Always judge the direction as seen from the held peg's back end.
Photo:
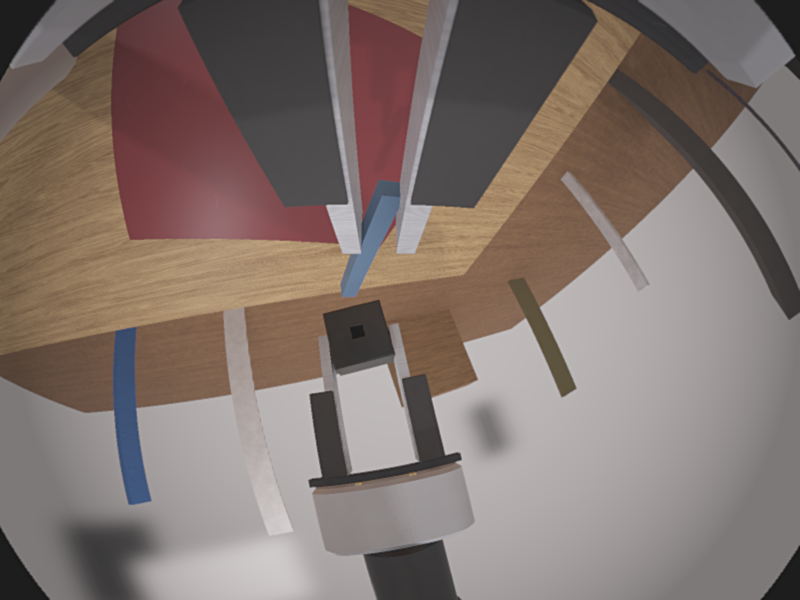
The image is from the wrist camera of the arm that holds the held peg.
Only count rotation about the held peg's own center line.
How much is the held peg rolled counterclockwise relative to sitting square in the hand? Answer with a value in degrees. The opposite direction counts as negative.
10
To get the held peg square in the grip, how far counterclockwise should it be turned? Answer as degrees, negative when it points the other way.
-10
